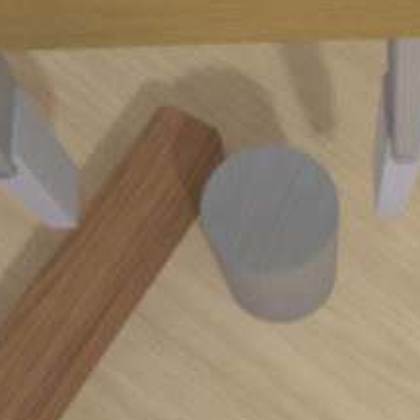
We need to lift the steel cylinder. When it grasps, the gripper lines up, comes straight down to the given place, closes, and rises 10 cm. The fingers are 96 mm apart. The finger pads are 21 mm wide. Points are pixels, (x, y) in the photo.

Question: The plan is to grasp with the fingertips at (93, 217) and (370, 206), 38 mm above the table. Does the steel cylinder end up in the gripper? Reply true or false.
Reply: true
